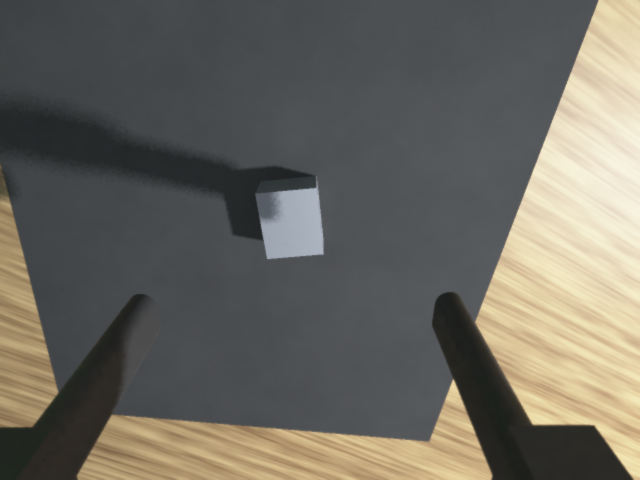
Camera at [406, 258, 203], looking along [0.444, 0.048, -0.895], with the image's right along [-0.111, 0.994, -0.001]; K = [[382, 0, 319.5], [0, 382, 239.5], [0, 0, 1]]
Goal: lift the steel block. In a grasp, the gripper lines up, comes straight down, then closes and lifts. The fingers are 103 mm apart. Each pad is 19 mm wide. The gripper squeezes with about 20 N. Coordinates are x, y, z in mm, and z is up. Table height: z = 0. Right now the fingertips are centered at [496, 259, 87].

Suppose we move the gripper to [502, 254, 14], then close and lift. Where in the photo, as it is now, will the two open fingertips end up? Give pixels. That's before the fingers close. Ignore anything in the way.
[200, 240] and [386, 239]

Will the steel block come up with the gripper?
Yes
